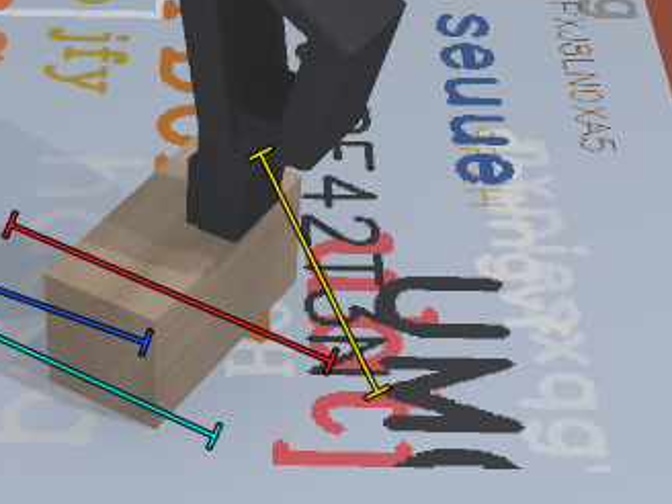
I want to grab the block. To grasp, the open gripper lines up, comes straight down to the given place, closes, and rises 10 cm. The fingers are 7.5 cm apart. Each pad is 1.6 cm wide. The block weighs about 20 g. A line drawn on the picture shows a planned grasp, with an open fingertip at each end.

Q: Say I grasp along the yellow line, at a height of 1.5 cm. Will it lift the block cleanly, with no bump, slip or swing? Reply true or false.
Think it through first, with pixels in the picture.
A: Open fingertips: (260, 153) and (377, 392)
Way in: clear.
The fingers overlap it by 1.2 cm from their tips.
They only catch its edge, so the first finger pushes it aside.
Answer: false
